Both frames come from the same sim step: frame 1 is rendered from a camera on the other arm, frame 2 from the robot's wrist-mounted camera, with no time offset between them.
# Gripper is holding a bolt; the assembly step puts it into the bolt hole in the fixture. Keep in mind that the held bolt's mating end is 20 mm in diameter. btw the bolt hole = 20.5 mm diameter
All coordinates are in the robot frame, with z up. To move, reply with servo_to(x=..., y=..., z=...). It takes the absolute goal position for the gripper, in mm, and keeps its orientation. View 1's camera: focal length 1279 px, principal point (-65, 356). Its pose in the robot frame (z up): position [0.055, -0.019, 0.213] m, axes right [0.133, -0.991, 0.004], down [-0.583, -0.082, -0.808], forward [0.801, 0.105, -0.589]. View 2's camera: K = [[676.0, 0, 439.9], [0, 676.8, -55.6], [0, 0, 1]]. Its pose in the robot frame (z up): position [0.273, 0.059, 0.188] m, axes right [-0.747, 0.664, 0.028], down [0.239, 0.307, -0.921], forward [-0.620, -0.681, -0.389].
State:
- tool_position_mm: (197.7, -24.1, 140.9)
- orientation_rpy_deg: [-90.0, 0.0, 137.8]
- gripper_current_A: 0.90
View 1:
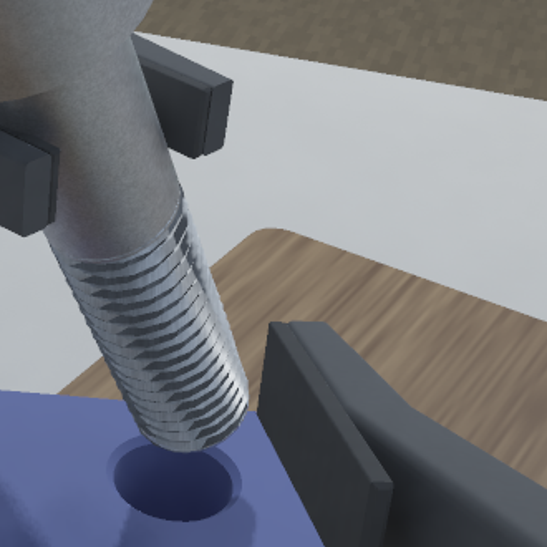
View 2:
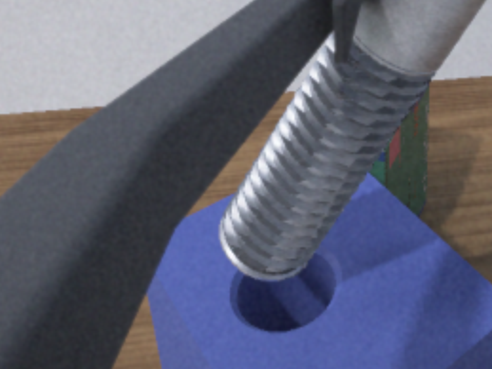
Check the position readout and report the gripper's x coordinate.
197.7 mm
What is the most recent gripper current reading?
0.90 A
